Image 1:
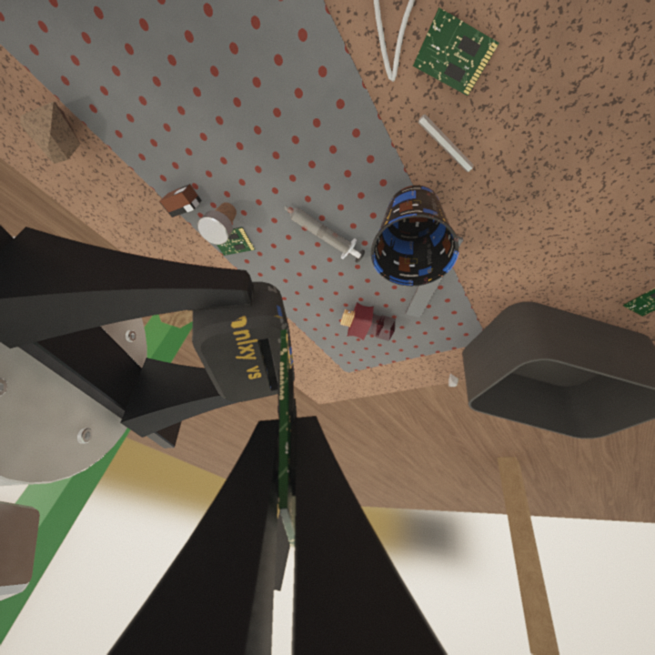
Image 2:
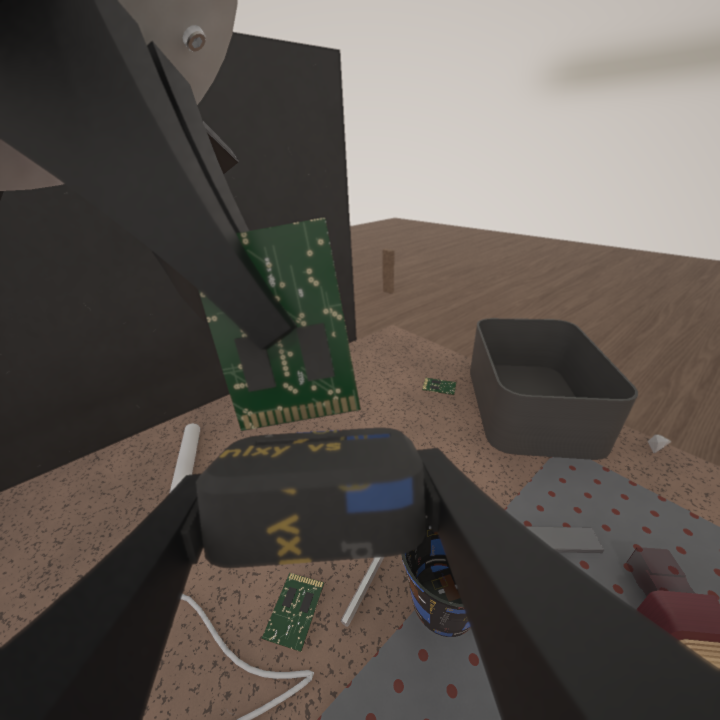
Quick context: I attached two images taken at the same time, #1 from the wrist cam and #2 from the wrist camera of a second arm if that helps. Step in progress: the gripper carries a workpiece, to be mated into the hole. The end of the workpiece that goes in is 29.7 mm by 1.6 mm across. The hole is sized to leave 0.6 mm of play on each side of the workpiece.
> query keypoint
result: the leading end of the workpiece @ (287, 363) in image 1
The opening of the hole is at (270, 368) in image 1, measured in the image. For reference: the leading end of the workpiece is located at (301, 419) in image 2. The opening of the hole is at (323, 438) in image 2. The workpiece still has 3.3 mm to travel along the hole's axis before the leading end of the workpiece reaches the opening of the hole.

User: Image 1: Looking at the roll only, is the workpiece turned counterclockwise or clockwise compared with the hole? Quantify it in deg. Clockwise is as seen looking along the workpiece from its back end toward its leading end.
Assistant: 0.5 degrees clockwise
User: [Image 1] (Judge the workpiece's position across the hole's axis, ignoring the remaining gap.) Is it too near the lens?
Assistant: Yes
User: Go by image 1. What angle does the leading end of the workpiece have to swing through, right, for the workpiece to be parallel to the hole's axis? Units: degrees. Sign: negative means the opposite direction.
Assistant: -9.0
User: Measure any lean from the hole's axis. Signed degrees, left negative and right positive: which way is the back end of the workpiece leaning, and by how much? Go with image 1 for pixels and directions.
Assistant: -9.0°
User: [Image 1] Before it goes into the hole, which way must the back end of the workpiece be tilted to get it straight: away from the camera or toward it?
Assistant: The back end must be tilted 7.0° away from the camera.
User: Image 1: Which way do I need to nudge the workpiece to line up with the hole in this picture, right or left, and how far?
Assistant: Left, 5.7 mm
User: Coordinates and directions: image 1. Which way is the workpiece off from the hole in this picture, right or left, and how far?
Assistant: Right, 5.7 mm
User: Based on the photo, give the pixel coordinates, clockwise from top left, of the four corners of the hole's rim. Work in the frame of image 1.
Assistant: (258, 340), (268, 338), (279, 389), (271, 391)
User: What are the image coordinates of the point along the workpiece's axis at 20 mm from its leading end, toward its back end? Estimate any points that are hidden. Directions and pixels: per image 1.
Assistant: (288, 423)
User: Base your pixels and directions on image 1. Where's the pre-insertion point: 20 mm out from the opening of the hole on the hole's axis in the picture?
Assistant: (279, 426)
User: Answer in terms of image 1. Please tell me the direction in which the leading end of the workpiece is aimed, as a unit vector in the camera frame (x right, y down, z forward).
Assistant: [-0.11, -0.69, 0.71]
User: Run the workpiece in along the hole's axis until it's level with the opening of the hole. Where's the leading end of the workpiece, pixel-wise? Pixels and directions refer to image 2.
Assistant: (302, 432)
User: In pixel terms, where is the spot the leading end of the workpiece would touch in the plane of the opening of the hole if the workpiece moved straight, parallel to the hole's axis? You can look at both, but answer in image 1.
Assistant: (286, 355)
